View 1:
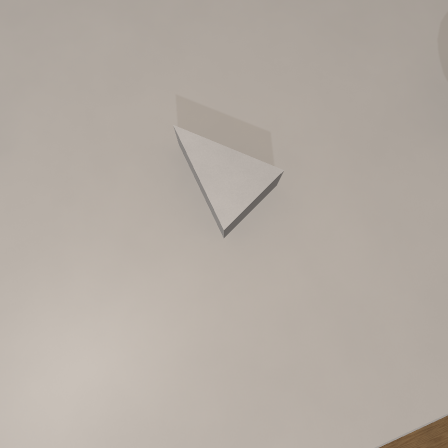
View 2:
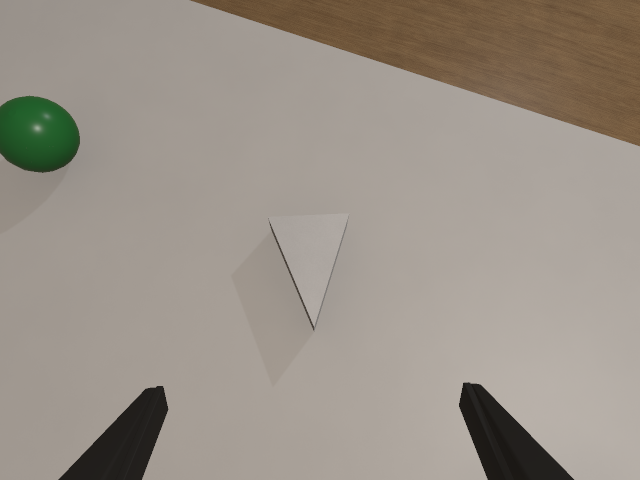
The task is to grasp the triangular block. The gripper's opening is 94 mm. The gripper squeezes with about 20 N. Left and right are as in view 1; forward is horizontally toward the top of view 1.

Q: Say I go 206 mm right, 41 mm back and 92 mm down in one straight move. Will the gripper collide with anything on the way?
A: Yes
